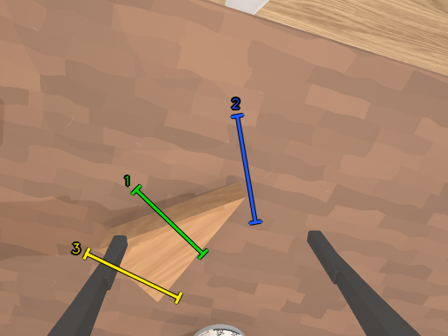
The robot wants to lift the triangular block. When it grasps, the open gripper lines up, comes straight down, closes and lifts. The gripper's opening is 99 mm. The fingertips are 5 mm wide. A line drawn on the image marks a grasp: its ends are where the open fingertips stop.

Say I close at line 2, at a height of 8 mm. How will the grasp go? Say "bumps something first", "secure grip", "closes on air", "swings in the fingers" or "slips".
closes on air
